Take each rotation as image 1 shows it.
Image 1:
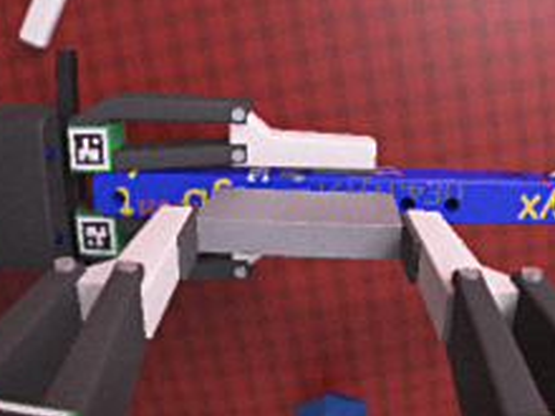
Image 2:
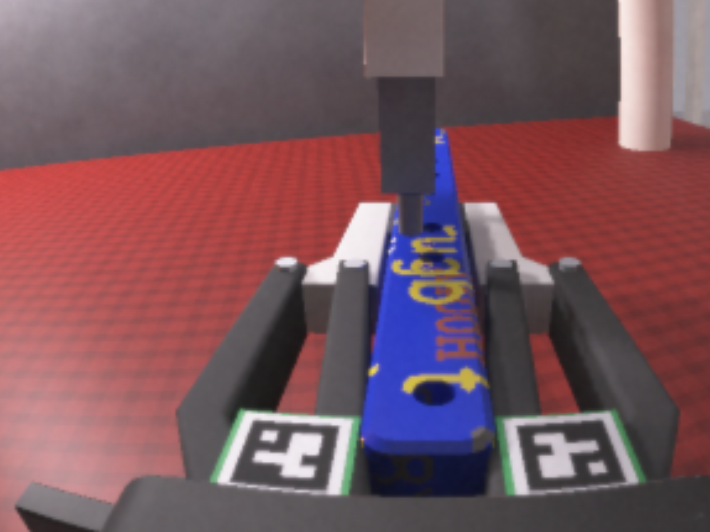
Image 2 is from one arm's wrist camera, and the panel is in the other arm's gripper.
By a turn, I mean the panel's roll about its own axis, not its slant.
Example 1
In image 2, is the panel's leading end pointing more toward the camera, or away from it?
Away

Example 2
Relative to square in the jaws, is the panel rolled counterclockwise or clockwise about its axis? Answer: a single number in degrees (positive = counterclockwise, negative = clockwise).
0

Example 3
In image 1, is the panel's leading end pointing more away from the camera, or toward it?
Away
